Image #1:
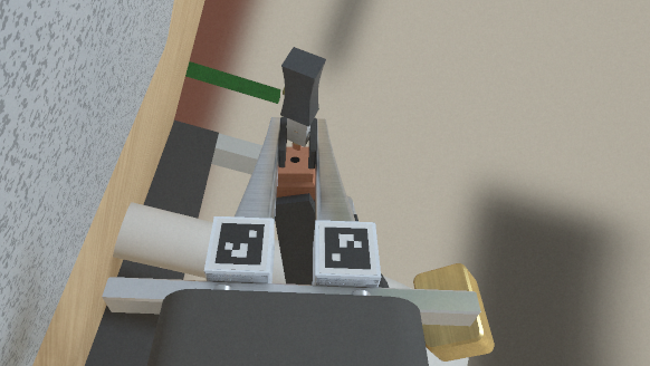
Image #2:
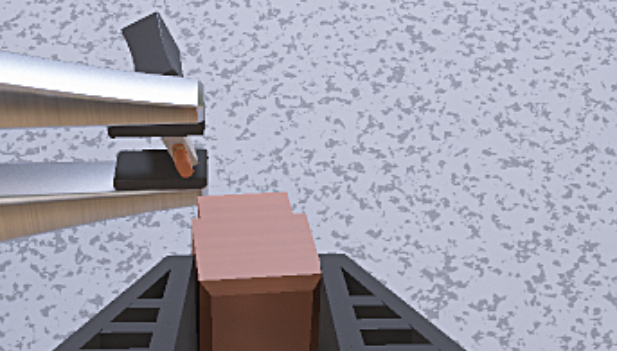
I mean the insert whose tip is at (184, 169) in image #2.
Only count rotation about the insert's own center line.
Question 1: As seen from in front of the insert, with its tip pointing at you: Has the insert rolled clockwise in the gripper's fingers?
no

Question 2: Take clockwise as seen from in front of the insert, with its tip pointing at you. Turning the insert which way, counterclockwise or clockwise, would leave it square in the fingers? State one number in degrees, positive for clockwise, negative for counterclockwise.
23

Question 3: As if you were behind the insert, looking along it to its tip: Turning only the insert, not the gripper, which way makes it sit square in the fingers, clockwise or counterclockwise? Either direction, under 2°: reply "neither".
counterclockwise

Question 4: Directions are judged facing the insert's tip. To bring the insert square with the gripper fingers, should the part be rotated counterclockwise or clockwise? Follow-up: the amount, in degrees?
23° clockwise
